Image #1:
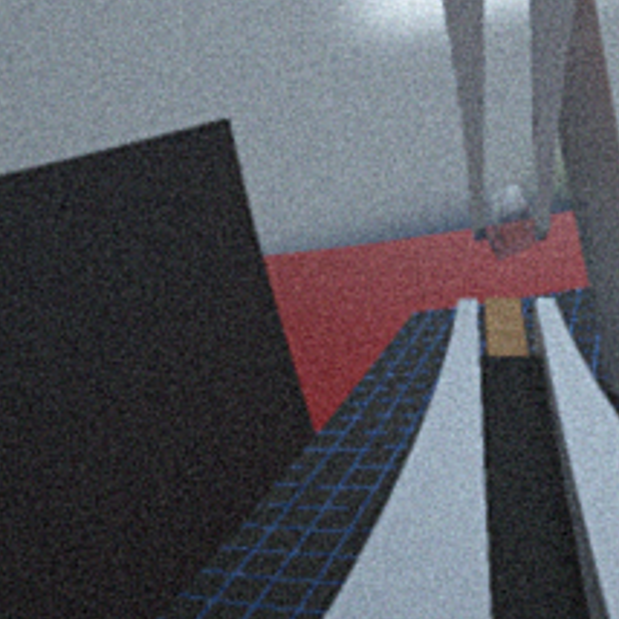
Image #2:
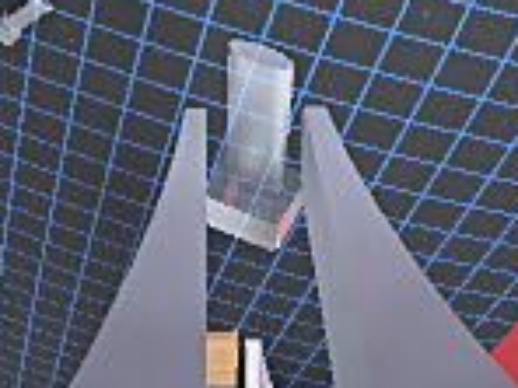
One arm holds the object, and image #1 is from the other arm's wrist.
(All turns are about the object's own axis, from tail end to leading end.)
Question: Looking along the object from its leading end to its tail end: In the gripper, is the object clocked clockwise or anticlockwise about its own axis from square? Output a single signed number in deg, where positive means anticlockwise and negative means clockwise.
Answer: 28
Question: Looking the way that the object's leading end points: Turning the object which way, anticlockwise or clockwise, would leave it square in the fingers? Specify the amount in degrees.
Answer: 28 deg anticlockwise
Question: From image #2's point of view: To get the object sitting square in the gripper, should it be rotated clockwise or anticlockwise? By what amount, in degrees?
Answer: 28 deg anticlockwise
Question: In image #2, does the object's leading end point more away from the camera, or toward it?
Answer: Away
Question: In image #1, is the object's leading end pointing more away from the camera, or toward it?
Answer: Toward
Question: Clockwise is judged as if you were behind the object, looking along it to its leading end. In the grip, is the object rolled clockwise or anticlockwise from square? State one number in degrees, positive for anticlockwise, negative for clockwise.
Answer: -28
